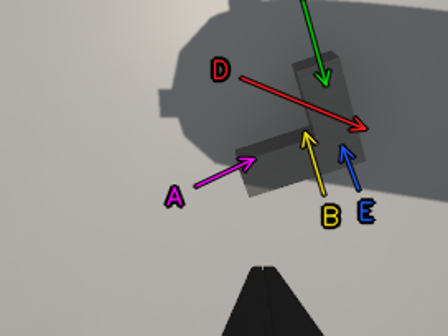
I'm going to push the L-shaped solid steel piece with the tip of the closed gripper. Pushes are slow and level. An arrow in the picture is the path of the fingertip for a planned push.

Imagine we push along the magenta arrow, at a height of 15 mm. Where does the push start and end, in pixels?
From (195, 186) to (253, 159)

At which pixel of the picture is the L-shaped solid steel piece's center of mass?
(307, 133)

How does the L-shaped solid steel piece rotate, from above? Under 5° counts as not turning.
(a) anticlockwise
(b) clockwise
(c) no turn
c
